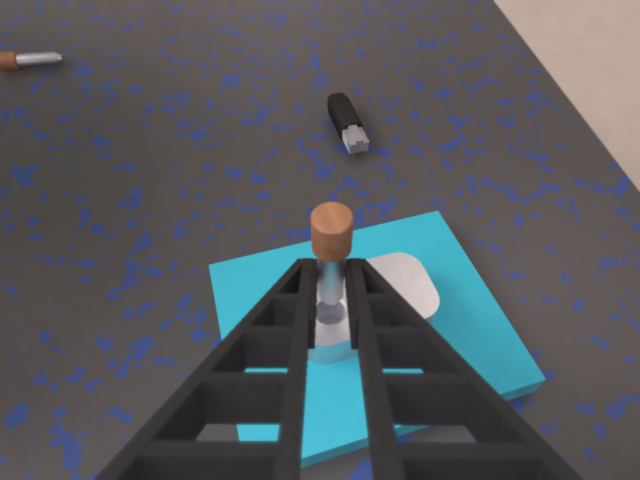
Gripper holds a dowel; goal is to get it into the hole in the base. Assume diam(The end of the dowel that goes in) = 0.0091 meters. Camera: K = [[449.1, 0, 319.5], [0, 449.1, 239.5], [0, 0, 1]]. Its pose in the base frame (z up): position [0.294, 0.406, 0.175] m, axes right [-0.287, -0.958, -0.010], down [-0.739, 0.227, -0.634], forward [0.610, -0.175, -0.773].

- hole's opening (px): [330, 309]
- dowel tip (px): [330, 300]
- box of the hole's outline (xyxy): [315, 297, 345, 322]
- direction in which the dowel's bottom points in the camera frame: [0.01, 0.64, 0.77]
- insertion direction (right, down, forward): [0.01, 0.63, 0.77]
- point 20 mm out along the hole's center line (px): [330, 279]
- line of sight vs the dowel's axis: 32°
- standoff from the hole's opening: 7.7 mm
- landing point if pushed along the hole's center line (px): [330, 311]
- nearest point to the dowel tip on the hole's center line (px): [330, 298]
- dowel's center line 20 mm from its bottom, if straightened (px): [331, 268]
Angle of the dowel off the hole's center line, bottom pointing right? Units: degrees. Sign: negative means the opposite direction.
0
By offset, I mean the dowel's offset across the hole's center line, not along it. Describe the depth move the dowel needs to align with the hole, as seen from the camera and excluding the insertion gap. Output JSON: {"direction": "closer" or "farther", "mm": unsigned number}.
{"direction": "farther", "mm": 0.9}
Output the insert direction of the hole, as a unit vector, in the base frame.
[0.00, 0.00, -1.00]
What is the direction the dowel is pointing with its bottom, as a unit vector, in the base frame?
[0.00, 0.00, -1.00]
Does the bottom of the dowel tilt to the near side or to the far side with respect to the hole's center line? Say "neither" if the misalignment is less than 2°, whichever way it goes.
neither
